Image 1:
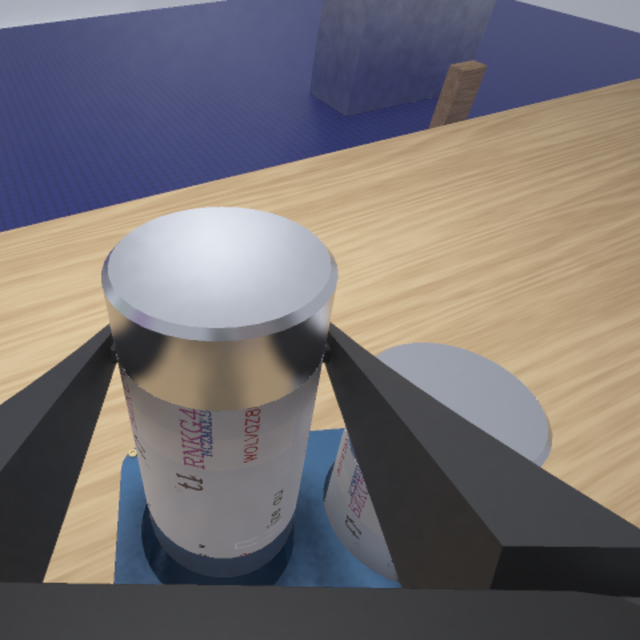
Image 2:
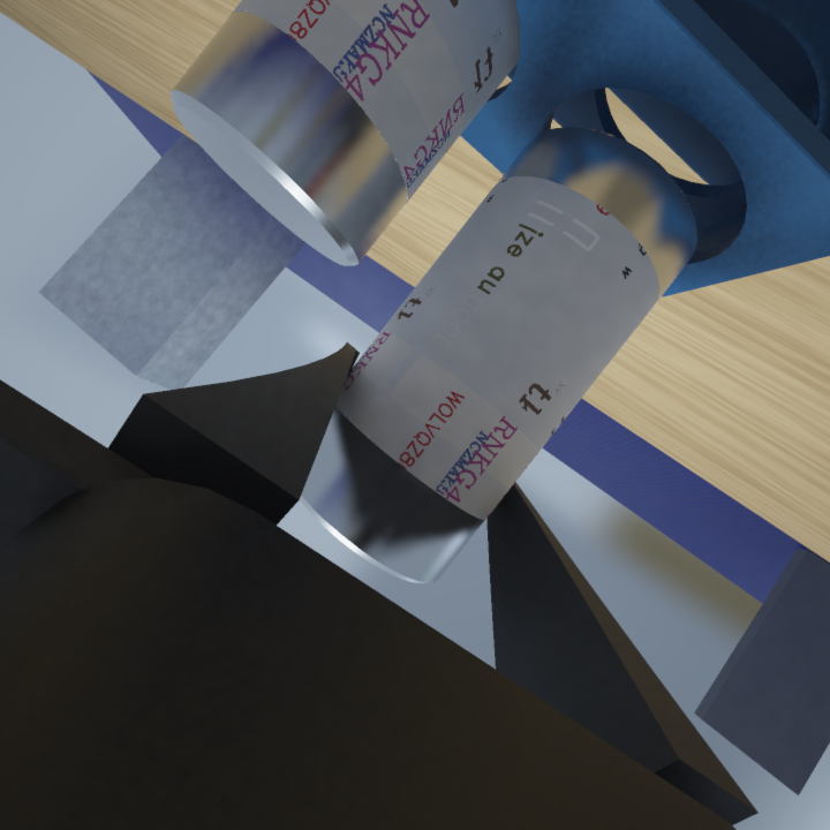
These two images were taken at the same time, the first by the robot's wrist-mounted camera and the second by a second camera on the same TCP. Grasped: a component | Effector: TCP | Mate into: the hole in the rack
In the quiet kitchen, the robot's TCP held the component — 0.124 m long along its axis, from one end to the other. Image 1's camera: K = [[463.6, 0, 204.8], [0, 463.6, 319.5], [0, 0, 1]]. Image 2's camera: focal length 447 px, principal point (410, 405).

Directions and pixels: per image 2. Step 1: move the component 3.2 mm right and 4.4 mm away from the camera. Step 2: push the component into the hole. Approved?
No. That move goes the wrong way. Move the component 3.2 mm right and 4.4 mm towards the camera. Then push it straight in.
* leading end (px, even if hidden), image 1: (221, 503)
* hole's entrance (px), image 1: (217, 522)
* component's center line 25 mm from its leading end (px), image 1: (221, 471)
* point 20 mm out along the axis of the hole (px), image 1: (217, 498)
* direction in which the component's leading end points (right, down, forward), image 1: [0.03, 0.77, 0.64]
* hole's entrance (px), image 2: (630, 189)
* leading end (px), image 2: (603, 206)
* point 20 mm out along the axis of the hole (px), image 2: (588, 241)
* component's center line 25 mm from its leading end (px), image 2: (553, 269)
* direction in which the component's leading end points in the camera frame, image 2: [0.62, -0.79, -0.01]
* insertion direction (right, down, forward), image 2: [0.62, -0.78, -0.01]
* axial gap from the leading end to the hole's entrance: 6.3 mm
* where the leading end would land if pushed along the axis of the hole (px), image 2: (615, 190)
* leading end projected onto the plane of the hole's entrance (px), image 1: (221, 511)
